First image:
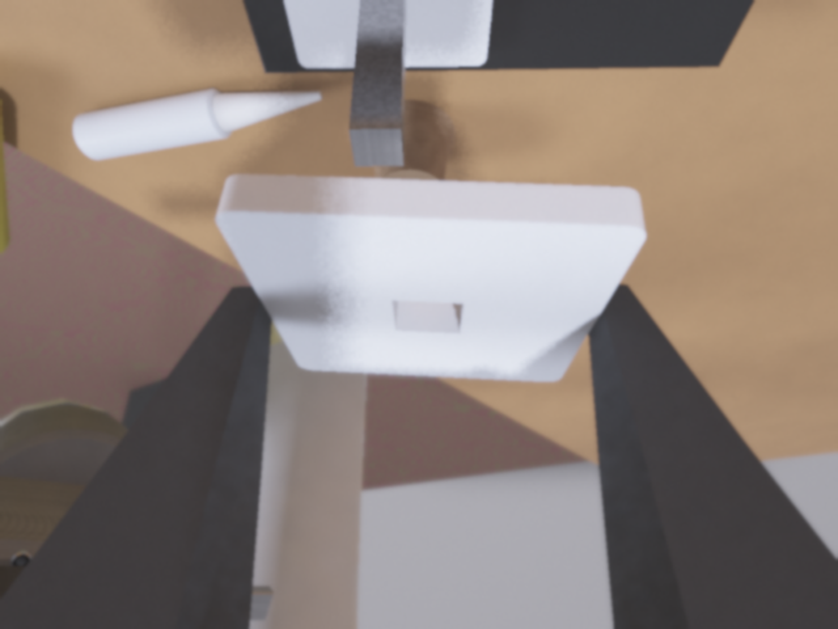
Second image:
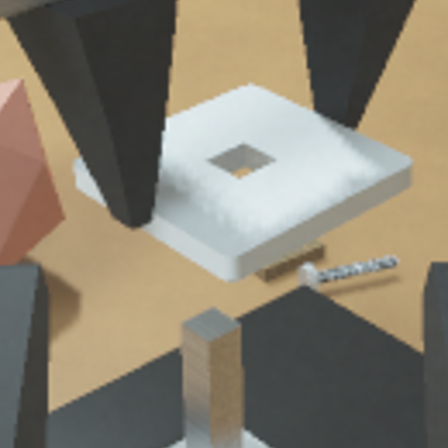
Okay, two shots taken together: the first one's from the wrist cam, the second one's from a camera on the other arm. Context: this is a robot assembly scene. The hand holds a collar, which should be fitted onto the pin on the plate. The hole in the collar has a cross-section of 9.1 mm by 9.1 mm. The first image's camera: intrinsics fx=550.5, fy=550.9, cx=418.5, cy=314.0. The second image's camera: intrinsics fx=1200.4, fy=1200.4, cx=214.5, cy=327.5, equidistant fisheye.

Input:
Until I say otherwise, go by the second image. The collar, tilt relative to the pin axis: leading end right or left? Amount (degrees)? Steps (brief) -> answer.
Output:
Leading end at x=242, y=185
10 mm back along its center line: x=240, y=135
If it were straight, that would be at x=242, y=134
The difference has a component of 2.0 px left
At about 5.79 px/mm, that's 2.0 / 5.79 = 0.3 mm
Its tail end leans asin(0.3 / 10) = 2° that way, so its leading end points right
Answer: 2 degrees right
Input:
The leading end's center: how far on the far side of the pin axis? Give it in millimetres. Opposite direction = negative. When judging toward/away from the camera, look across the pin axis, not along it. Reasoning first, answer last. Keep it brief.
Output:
The second image: leading end at x=242, y=185, pin at x=211, y=323
The first image: leading end at x=429, y=285, pin at x=376, y=148
Let g be the gap along the axis, d the offset away from the second image's camera, and s the offset to the right in the second image
s ≈ 6.0 mm
In the second image it looks 24.4 mm out along the axis: 0.82 g + 0.57 d - 0.01 s = 24.4
In the first image it looks 17.4 mm out along the axis: 0.72 g - 0.58 d + 0.39 s = 17.4
Solving: g = 25.7 mm, d = 5.9 mm
Answer: +5.9
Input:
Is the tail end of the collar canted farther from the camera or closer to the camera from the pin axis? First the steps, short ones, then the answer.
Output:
If it were straight, the collar would be seen about 62° from end-on
It's seen about 59° from end-on
Its tail end leans 62 - 59 = 3° closer to the camera, so its leading end points farther from the camera
Answer: Closer
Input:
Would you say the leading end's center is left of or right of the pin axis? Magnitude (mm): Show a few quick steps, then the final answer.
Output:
Leading end at x=242, y=185, pin at x=211, y=323
Gap along the axis ≈ 25.8 mm
Pushed straight on, it lands at x=243, y=305
Its miss has a component of 32.2 px right
Scale that way ≈ 5.36 px/mm
Offset = 32.2 / 5.36 = 6.0 mm
Answer: 6.0 mm right
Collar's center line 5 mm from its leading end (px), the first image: x=427, y=317
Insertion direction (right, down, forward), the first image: [0.00, -0.89, 0.46]
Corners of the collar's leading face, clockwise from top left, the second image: x=71, y=186, x=251, y=105, x=416, y=185, x=231, y=286
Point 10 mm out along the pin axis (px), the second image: x=210, y=278
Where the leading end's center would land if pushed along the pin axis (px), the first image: x=428, y=145
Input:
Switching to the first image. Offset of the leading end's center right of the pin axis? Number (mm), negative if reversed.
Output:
+8.3
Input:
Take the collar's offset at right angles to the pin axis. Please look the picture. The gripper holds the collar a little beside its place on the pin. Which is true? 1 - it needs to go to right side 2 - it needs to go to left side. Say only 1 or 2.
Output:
2
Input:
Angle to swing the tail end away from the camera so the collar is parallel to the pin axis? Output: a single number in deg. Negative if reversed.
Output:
-1
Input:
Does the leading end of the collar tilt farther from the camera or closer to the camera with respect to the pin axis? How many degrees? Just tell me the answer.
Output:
1 degree closer
